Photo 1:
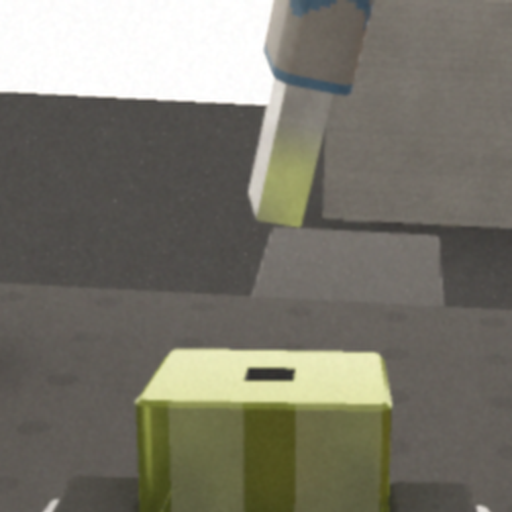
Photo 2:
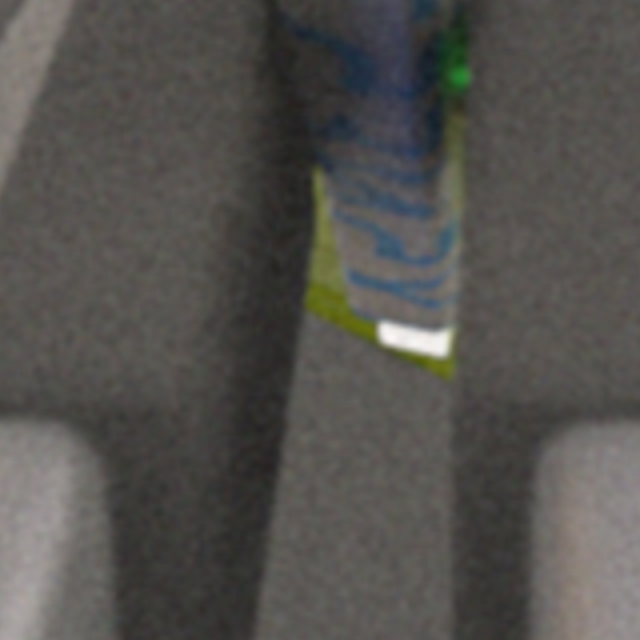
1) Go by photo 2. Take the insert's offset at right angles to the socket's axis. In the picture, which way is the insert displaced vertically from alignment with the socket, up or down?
Down
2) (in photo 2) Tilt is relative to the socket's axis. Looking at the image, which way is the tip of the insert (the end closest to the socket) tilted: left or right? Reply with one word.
right
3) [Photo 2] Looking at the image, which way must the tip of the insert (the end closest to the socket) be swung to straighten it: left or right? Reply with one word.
left
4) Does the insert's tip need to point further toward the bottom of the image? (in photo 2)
No
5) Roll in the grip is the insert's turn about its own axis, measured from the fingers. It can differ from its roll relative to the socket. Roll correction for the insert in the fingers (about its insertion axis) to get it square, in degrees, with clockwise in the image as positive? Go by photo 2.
-13°
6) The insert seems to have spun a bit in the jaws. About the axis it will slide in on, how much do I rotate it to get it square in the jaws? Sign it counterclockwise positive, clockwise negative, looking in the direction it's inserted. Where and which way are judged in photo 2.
13°
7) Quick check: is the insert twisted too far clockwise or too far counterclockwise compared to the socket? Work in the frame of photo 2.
counterclockwise
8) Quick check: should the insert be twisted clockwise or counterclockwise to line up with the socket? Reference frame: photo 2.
clockwise
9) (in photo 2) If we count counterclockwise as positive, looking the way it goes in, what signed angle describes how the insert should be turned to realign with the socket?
-13°
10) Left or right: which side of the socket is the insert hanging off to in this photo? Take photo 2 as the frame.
left
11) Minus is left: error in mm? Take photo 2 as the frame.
-2.4 mm
